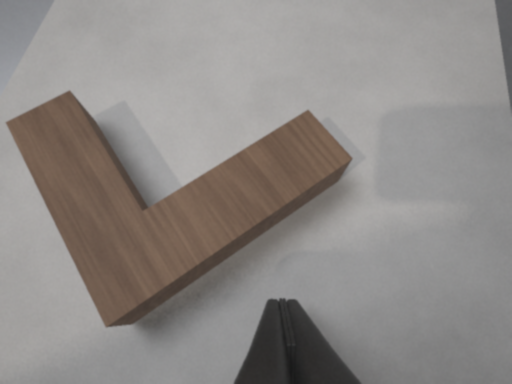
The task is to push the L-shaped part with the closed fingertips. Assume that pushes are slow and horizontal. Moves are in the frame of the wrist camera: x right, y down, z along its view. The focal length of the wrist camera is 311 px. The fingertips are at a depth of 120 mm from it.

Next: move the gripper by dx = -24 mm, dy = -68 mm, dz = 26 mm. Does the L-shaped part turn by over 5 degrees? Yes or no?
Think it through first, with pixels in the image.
The push goes from [281, 319] to [226, 152].
In the image, it goes mostly up.
The center of mass is at [168, 198].
The push's line passes right of the center of mass.
Pushing up, right of the center of mass, turns it counterclockwise.
Answer: Yes
